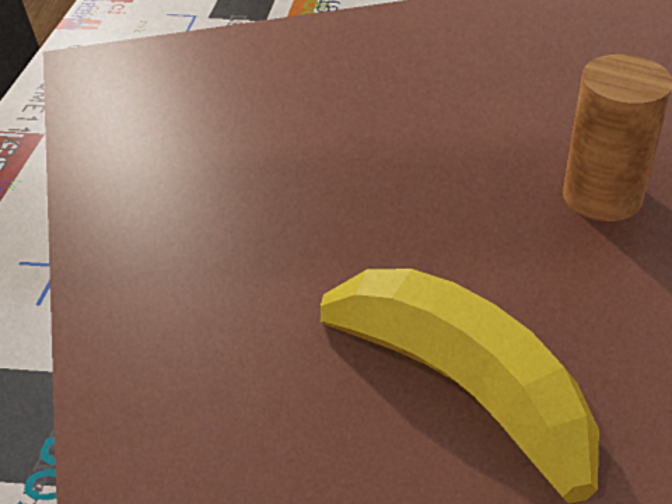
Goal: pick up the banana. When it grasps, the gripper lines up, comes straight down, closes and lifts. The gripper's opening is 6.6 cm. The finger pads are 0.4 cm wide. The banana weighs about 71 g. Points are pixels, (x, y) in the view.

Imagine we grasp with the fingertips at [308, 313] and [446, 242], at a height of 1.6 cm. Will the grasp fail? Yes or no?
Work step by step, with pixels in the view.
Way in: clear.
The fingers overlap it by 0.9 cm from their tips.
They meet a corner or a slope.
That's too steep for friction to hold.
Answer: Yes
